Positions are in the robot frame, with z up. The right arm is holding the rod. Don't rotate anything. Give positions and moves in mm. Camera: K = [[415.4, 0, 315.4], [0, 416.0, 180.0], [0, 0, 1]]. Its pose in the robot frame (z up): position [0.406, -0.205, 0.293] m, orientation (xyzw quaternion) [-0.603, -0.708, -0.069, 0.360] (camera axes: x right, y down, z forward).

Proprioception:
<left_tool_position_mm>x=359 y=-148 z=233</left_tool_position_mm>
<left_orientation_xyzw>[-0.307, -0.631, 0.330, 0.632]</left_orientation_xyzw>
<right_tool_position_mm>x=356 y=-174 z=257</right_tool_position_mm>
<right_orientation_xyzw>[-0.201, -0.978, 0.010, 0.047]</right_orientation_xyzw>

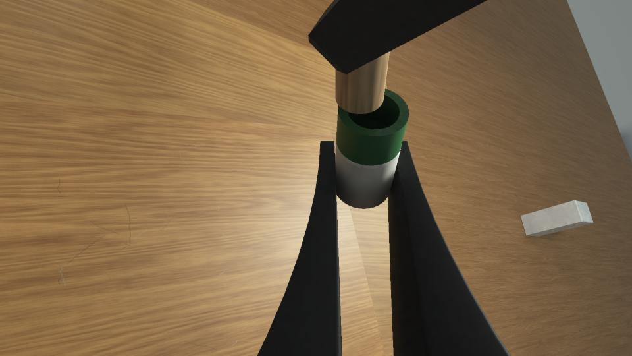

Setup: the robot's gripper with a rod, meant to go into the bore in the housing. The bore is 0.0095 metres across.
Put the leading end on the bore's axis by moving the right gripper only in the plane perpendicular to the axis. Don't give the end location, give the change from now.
x=2 y=2 z=2
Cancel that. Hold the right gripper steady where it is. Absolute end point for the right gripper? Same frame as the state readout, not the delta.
x=356 y=-174 z=257
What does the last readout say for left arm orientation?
[-0.307, -0.631, 0.330, 0.632]
